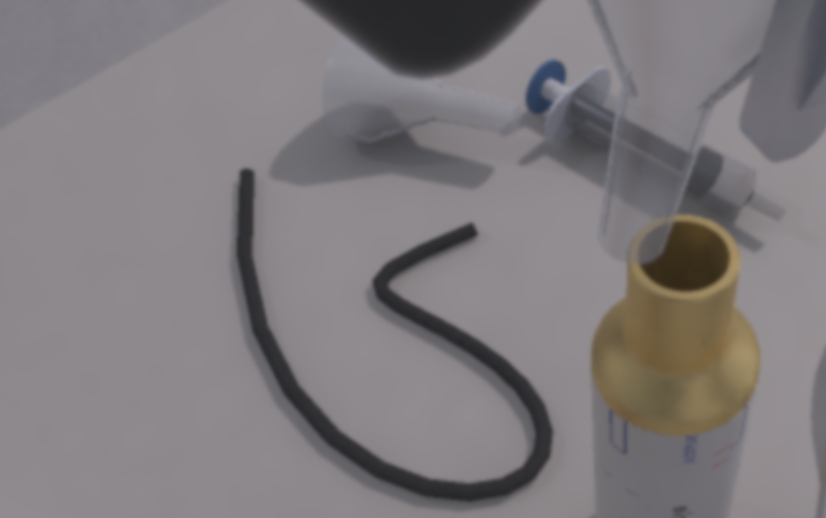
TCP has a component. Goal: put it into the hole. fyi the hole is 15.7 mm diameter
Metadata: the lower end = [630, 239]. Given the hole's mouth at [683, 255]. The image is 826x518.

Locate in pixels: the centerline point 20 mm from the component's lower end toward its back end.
[656, 138]

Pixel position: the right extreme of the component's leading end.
[663, 245]

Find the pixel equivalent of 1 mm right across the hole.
5.9

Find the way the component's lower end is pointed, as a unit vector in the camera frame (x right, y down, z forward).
[-0.14, 0.67, 0.73]

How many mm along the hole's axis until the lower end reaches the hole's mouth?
13 mm

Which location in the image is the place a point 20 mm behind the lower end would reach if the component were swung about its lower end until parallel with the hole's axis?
[632, 145]

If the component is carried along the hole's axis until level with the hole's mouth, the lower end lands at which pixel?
[629, 290]

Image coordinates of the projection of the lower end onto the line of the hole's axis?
[688, 203]

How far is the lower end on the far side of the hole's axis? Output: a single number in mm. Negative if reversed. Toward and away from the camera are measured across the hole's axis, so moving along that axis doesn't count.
-8

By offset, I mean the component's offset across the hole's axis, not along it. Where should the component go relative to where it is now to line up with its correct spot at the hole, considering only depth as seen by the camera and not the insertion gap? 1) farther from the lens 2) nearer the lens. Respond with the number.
1

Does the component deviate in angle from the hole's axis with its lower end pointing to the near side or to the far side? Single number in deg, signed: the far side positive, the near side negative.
-5.7

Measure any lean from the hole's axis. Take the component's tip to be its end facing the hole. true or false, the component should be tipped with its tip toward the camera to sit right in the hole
false

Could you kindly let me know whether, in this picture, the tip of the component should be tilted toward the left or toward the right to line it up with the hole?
The tip should be tilted toward the right.

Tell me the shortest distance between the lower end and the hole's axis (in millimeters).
12
